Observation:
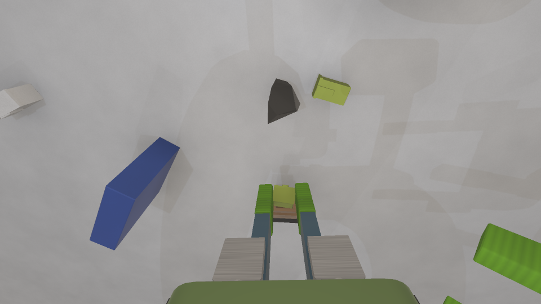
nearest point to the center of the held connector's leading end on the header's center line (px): x=284, y=198
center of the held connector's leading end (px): x=284, y=200
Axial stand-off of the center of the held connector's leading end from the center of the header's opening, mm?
Hard to tell when looking along the axis: about 1 to 23 mm. A look from the side would settle it.
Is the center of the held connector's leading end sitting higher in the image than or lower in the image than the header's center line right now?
lower
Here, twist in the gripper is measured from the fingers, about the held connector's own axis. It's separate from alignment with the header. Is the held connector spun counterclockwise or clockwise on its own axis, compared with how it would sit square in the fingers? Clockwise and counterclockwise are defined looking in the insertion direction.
clockwise
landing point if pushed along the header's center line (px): x=284, y=203
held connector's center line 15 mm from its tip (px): x=284, y=196
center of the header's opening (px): x=284, y=201
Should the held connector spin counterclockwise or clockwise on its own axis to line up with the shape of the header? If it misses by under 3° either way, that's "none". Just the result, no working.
counterclockwise
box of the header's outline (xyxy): [275, 194, 293, 208]
